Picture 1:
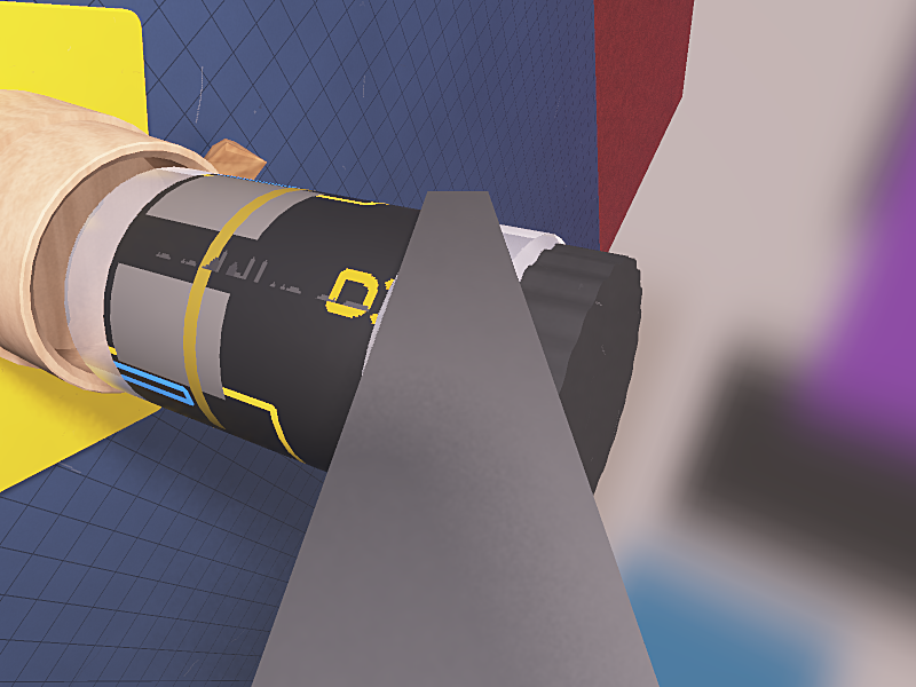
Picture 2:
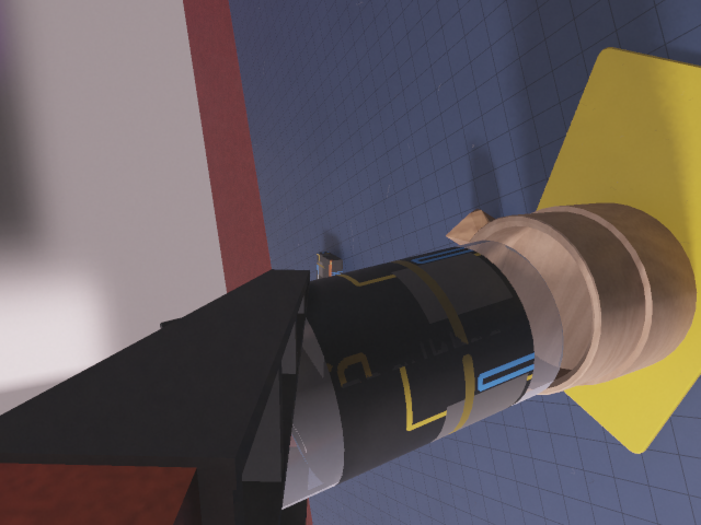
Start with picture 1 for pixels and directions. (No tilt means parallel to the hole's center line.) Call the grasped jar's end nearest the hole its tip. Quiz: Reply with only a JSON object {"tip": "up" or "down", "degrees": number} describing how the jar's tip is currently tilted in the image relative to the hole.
{"tip": "down", "degrees": 5}

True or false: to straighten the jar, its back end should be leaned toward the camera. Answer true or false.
false

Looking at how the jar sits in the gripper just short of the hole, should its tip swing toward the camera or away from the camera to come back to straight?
Its tip should swing 4° toward the camera.

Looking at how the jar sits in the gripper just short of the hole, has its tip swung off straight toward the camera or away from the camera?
Its tip has swung 4° away from the camera.

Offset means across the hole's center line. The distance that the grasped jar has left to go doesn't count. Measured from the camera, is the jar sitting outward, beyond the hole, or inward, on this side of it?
Inward
